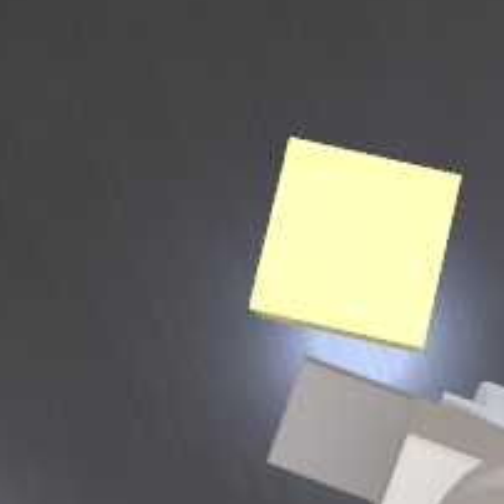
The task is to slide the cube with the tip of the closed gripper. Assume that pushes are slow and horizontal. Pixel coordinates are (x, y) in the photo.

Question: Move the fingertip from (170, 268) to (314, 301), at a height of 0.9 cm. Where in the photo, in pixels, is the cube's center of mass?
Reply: (356, 251)

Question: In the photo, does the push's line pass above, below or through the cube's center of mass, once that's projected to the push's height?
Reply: Below it

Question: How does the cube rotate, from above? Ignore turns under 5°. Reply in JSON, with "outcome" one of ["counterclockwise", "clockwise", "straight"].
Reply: {"outcome": "counterclockwise"}
